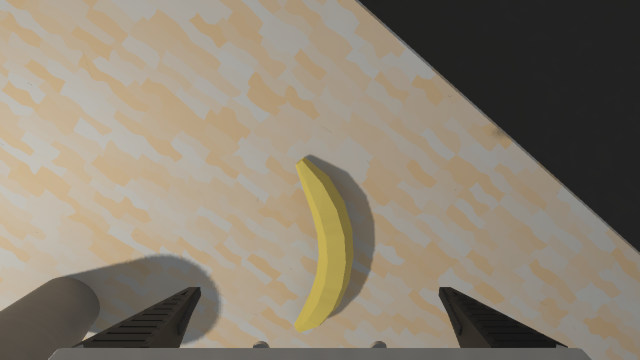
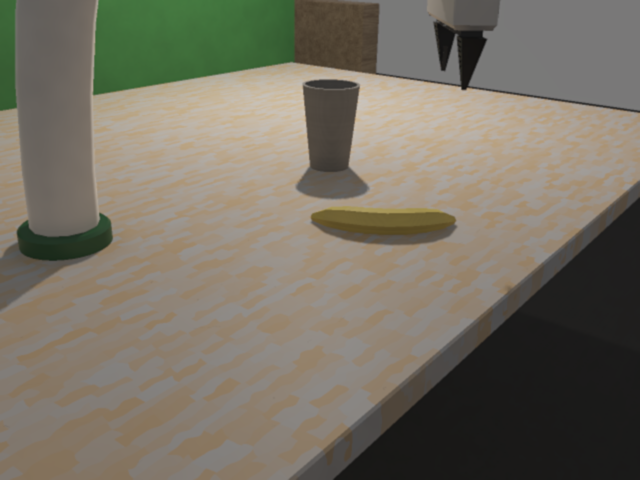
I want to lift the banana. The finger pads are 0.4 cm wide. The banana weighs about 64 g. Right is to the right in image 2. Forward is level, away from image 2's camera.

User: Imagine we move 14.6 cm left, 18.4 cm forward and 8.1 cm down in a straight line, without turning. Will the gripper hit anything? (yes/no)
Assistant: yes
